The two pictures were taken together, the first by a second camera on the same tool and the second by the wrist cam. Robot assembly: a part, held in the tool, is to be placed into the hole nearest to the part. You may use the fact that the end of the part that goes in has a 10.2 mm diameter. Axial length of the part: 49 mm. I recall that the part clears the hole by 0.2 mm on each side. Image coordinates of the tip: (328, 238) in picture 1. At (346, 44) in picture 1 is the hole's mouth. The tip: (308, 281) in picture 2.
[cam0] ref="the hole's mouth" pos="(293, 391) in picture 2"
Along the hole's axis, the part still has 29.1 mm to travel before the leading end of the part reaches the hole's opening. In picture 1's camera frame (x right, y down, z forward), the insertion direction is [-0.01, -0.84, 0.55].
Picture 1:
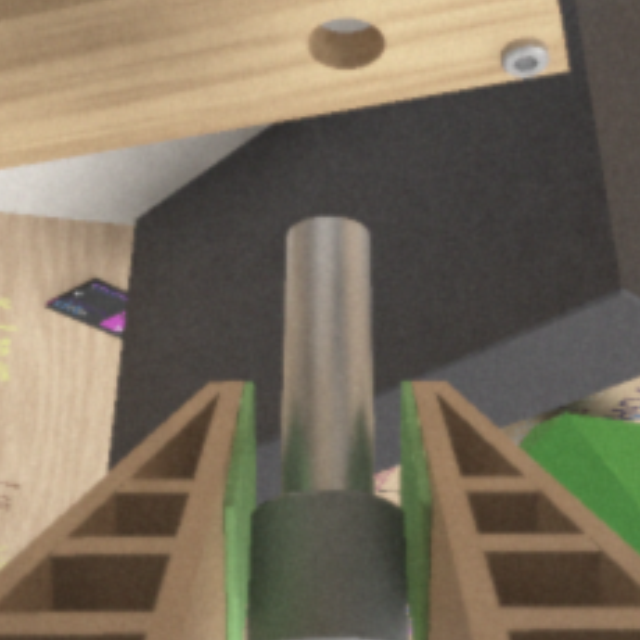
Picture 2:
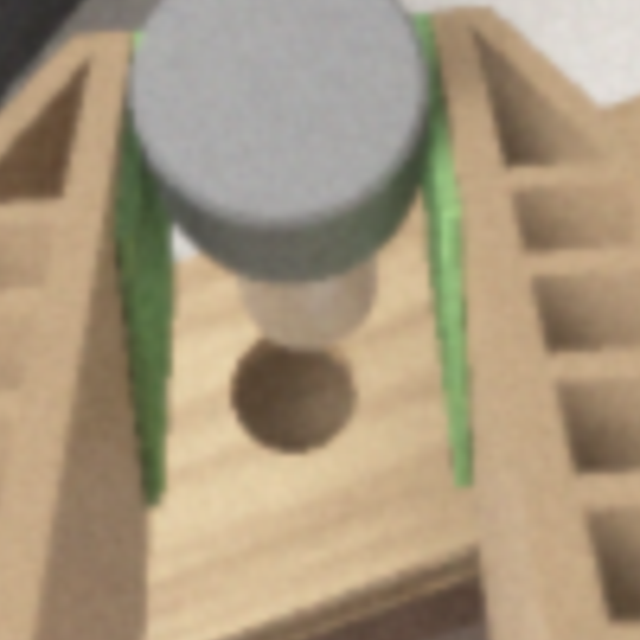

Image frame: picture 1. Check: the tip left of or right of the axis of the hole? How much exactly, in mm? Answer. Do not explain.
left, 2.4 mm
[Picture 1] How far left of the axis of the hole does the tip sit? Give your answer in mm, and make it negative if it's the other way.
2.4
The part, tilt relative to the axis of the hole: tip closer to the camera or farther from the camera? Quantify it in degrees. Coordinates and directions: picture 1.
0°
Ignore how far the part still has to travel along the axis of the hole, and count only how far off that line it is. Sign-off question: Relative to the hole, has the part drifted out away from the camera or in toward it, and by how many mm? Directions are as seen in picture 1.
Out away from the camera, 2.5 mm
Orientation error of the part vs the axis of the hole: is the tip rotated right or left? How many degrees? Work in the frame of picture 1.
0°
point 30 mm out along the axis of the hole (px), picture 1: (348, 233)
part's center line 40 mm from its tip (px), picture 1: (327, 568)
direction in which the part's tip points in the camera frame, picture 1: [-0.01, -0.84, 0.55]
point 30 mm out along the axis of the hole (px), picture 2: (277, 315)
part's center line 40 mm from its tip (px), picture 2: (286, 126)
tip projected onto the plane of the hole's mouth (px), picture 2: (319, 359)
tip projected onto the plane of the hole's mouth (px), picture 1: (328, 56)
